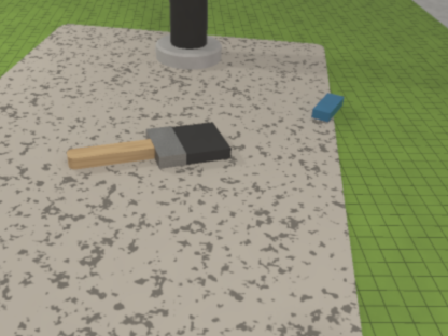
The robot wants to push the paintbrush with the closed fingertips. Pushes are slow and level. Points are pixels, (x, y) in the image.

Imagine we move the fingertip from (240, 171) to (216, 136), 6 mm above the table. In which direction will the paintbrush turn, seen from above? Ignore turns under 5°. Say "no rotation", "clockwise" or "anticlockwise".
anticlockwise
